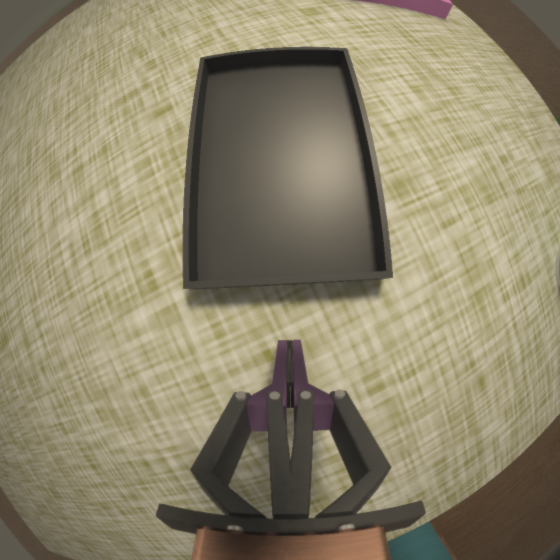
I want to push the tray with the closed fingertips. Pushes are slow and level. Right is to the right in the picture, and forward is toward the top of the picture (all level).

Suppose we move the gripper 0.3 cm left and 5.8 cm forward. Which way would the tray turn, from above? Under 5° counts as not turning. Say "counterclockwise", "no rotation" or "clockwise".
no rotation
